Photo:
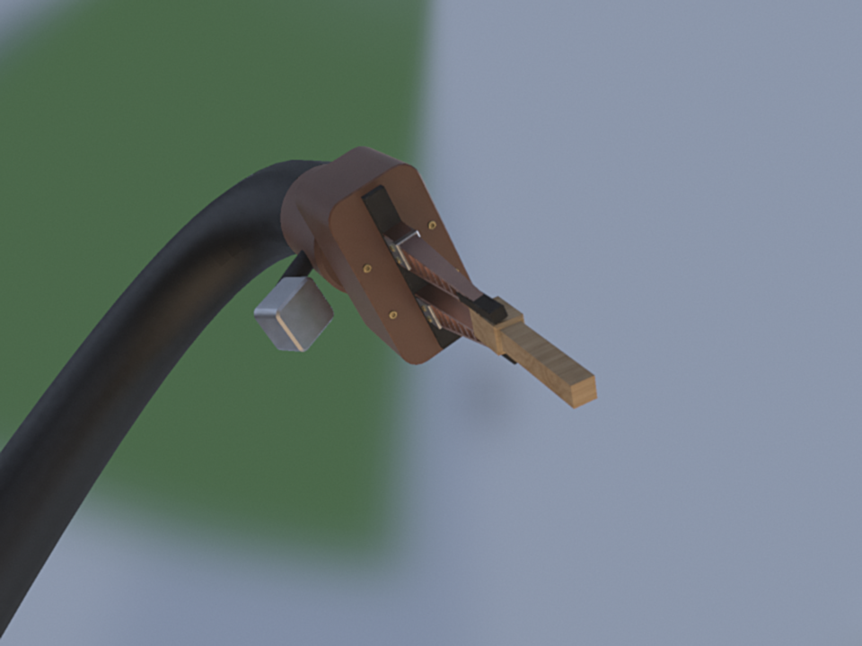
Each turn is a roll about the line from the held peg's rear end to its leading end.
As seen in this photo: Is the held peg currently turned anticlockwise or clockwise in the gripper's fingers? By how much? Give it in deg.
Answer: Clockwise, 13.3°
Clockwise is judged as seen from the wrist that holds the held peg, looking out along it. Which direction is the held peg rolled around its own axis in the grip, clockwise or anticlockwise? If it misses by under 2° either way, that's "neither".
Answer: Anticlockwise
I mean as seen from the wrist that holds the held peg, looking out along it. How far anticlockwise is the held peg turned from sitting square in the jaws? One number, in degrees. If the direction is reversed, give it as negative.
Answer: 13.3
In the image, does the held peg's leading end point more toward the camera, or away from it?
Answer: Toward
